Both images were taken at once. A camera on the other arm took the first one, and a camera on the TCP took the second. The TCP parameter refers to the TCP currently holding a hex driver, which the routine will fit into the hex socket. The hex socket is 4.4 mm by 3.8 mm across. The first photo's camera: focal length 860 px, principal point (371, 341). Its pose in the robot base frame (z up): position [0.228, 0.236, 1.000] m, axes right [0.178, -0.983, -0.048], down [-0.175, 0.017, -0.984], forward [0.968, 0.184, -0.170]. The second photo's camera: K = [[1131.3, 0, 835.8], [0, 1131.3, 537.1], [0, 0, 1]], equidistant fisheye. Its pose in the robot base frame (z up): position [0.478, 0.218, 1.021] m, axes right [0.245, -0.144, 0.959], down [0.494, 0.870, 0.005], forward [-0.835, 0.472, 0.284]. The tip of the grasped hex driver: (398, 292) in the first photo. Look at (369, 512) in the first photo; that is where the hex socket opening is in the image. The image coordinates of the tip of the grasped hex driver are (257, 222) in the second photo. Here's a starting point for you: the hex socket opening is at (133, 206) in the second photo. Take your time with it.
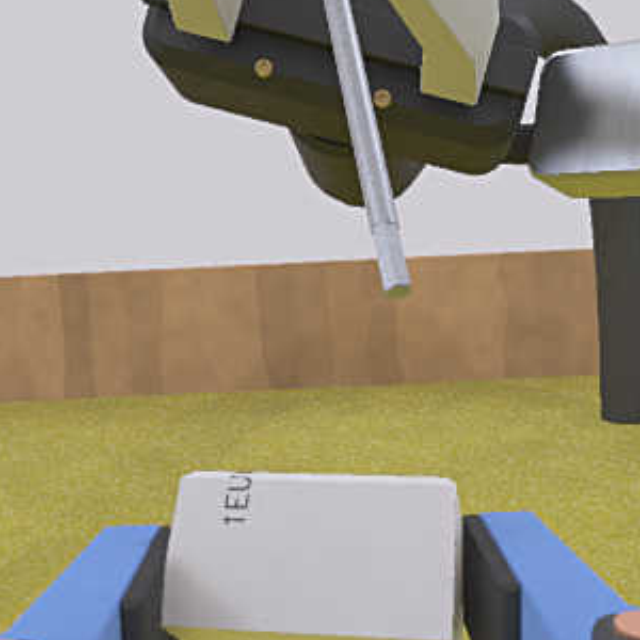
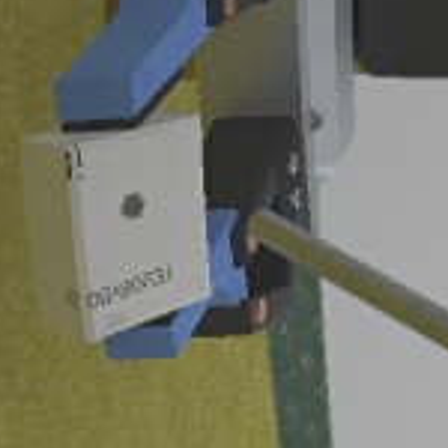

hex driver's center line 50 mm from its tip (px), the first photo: (341, 22)
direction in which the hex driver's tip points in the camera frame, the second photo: [-0.86, -0.49, 0.14]

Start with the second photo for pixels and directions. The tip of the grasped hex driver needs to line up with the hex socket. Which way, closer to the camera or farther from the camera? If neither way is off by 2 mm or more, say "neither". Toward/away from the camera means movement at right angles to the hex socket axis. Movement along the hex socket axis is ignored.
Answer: neither

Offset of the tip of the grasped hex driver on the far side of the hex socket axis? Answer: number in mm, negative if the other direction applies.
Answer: -0.2
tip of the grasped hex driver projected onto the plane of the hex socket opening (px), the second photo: (135, 193)

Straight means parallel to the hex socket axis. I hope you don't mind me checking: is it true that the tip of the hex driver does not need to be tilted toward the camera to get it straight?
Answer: Yes

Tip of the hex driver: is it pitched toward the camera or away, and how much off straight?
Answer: Toward, 8°

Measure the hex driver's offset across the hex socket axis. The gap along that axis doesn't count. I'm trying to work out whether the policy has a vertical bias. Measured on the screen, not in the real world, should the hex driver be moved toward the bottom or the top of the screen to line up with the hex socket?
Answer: Bottom

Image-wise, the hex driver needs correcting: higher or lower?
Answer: Lower
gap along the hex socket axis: 29.4 mm
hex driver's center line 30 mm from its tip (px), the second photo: (428, 319)
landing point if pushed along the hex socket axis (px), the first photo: (383, 511)
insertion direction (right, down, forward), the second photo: [-0.90, -0.31, 0.30]
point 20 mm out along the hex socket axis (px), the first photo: (380, 358)
